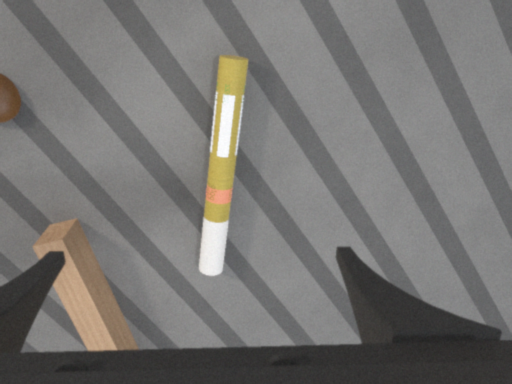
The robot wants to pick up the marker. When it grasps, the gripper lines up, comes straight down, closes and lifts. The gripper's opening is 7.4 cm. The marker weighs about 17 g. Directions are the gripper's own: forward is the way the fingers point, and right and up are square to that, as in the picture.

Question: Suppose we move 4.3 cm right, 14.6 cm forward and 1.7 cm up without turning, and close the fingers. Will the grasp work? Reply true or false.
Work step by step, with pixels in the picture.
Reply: Open fingertips: (229, 88) and (359, 88)
Their height above the table: 0.9 cm
Way in: a finger hits the marker at (229, 93).
Answer: false

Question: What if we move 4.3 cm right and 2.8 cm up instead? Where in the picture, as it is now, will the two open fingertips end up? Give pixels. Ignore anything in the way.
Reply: (221, 159) and (511, 157)

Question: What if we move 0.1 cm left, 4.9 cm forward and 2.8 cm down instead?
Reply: (119, 248) and (303, 245)

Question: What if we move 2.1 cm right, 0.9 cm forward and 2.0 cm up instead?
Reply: (142, 174) and (410, 172)

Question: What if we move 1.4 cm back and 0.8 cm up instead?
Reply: (38, 261) and (350, 255)

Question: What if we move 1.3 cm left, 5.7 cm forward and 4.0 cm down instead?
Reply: (97, 263) and (269, 260)

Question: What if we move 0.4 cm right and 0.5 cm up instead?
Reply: (75, 241) and (350, 237)
